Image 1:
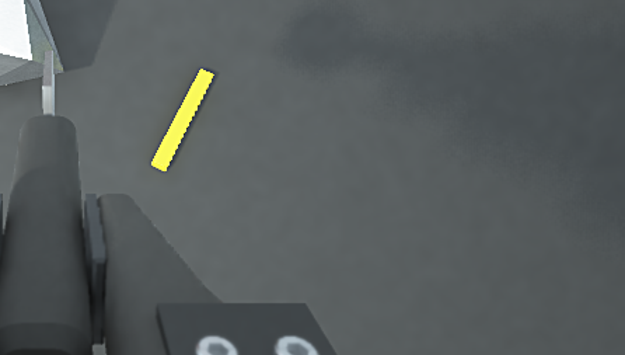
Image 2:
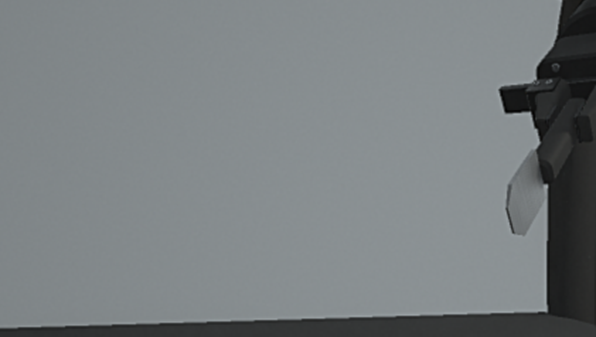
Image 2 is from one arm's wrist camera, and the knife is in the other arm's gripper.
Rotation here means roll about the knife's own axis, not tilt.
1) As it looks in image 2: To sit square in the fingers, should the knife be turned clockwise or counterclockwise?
counterclockwise
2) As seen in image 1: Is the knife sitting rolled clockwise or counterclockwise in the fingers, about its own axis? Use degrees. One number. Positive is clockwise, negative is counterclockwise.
-2
